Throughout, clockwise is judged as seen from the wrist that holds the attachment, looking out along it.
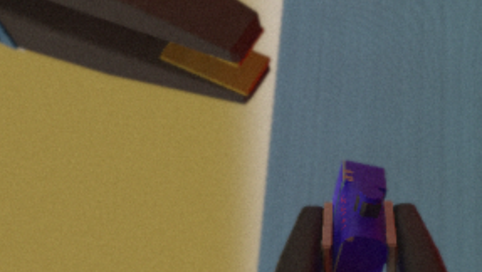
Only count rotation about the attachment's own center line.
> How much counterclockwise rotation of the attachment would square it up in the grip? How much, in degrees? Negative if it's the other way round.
15
